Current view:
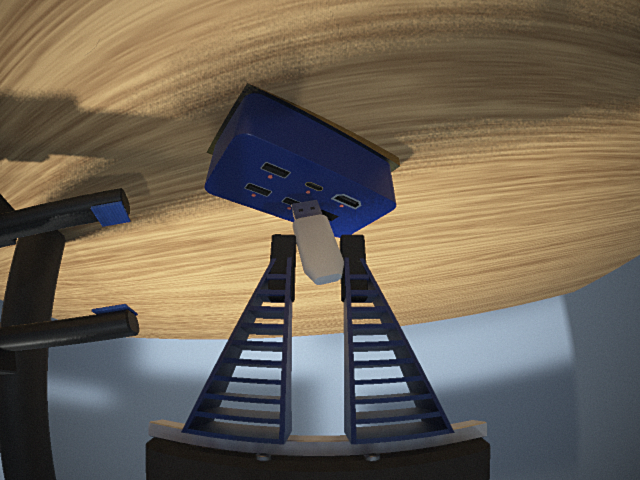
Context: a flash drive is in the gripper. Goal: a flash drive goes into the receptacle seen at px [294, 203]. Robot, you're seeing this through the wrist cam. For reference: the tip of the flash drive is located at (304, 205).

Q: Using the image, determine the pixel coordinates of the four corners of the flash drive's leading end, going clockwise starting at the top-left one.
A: (291, 203), (317, 199), (317, 206), (292, 211)

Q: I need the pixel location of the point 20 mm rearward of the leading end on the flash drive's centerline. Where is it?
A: (313, 234)

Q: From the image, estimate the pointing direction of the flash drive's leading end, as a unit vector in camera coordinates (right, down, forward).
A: [-0.23, -0.70, 0.68]

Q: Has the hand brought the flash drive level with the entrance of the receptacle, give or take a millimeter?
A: no

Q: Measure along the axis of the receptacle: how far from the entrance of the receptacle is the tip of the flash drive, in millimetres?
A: 10.9 mm

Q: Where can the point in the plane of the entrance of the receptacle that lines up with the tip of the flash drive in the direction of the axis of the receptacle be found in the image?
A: (305, 186)

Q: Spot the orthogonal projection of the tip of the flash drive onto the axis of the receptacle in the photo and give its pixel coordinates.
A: (293, 221)

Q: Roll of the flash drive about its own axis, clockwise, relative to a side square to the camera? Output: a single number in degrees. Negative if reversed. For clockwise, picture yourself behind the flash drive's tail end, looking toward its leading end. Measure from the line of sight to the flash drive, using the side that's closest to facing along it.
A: +9.9

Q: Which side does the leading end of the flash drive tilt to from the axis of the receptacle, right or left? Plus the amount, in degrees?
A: 11.8° left

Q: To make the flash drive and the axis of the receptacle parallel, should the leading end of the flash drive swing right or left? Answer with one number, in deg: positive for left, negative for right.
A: -11.8

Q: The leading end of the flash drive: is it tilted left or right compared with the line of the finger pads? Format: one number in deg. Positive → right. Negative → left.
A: -13.1

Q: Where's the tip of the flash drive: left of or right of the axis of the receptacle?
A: right

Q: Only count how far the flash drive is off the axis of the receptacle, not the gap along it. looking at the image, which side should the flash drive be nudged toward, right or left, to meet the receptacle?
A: left

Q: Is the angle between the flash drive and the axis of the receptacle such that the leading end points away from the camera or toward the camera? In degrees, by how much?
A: 18.5° away

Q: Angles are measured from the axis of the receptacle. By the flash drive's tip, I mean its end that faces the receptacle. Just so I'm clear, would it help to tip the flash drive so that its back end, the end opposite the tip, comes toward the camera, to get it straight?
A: No

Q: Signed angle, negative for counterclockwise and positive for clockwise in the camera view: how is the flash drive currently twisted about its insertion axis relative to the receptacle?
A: -35.6°

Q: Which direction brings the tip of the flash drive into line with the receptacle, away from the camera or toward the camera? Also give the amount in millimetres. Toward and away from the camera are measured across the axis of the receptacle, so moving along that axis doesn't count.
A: 15.0 mm away

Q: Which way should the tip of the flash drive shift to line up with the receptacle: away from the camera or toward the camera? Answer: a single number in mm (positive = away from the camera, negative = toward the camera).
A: +15.0
